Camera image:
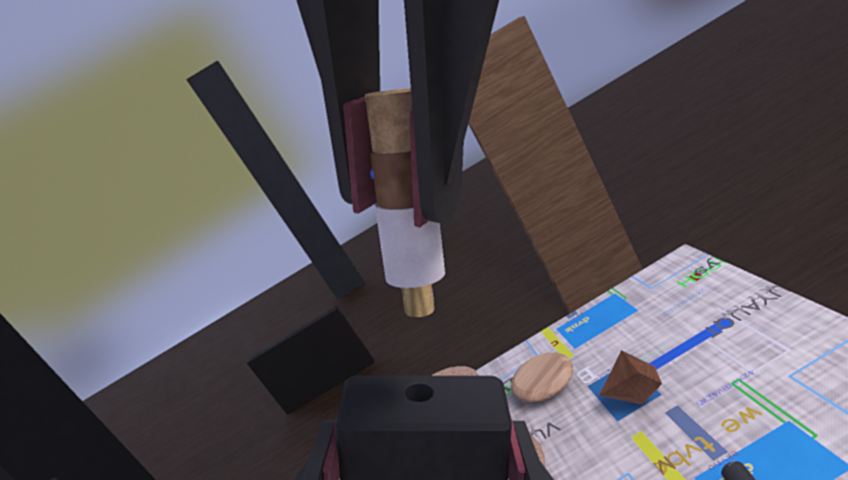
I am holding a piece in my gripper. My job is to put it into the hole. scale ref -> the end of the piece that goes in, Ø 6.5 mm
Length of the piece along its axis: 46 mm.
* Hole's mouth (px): (419, 391)
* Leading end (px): (419, 310)
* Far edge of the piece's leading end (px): (419, 304)
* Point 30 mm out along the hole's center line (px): (418, 277)
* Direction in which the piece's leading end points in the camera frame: [0.11, 0.94, 0.33]
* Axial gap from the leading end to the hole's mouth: 22.7 mm
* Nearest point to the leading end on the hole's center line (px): (418, 306)
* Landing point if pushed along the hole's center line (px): (420, 396)
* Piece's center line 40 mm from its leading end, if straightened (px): (419, 125)

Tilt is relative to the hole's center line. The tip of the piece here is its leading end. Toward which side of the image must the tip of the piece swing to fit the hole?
Left

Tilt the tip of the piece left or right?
Left

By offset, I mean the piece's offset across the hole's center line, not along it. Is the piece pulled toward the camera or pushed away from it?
pulled

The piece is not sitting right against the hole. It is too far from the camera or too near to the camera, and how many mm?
Too near to the camera, by 1.6 mm.

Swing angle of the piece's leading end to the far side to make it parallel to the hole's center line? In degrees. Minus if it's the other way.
3.4

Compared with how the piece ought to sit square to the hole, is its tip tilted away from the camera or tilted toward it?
Toward it
